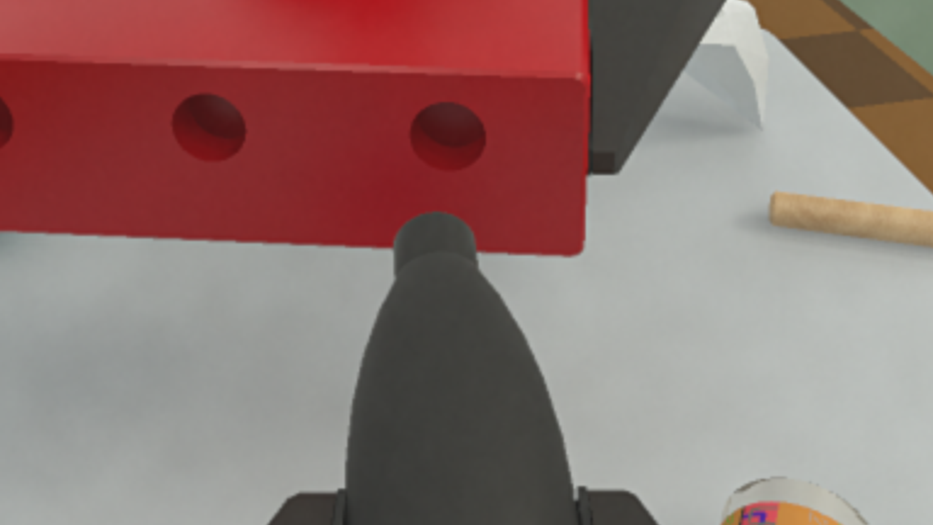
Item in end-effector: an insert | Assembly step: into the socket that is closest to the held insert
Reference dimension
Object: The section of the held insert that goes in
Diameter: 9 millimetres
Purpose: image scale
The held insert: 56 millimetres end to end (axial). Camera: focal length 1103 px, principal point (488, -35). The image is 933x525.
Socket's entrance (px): (447, 136)
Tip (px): (433, 243)
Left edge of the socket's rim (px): (410, 128)
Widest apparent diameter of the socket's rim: 77 px
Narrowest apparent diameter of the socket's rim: 68 px
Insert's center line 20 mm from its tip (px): (447, 383)
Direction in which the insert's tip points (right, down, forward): [-0.11, -0.42, 0.90]
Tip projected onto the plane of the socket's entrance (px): (459, 131)

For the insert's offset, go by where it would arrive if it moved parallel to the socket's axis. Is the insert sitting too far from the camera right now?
No

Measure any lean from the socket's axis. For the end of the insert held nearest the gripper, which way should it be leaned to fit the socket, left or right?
left

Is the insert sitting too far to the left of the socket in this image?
No

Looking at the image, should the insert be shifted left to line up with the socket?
Yes

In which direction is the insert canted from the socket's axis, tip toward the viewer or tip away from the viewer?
Toward

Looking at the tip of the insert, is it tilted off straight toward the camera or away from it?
Toward
